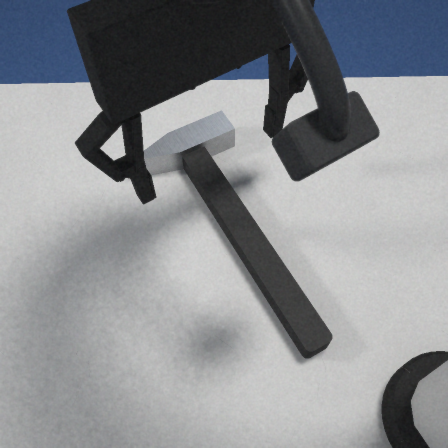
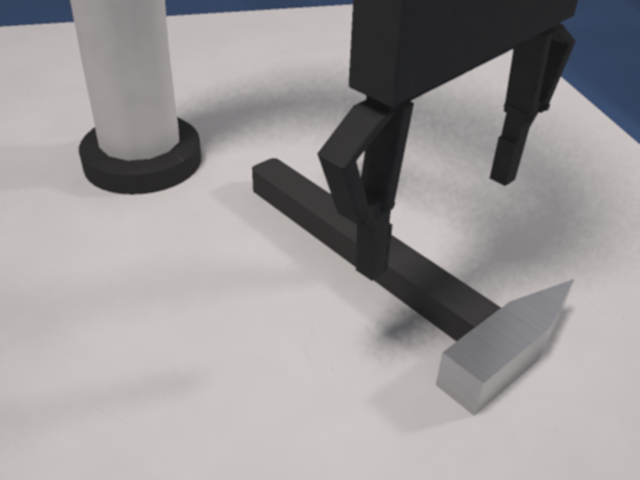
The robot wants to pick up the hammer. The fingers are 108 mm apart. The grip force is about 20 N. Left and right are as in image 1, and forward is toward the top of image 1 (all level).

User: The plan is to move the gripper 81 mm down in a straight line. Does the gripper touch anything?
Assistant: Yes
